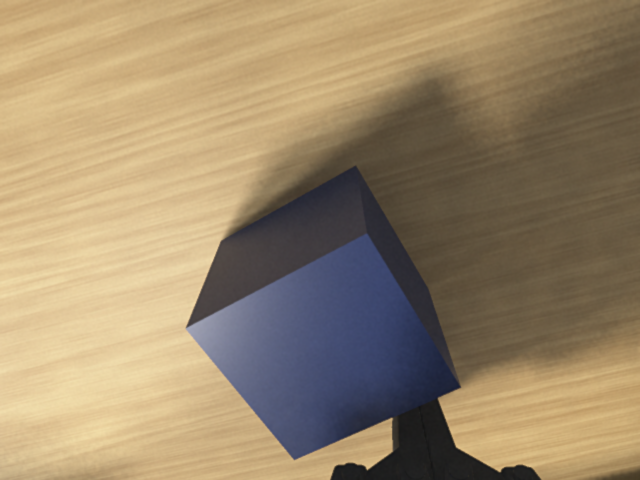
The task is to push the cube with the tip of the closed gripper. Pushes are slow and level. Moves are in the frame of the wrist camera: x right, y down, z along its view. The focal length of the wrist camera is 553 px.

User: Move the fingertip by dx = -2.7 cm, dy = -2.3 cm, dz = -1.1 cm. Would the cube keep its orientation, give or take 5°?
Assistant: No.
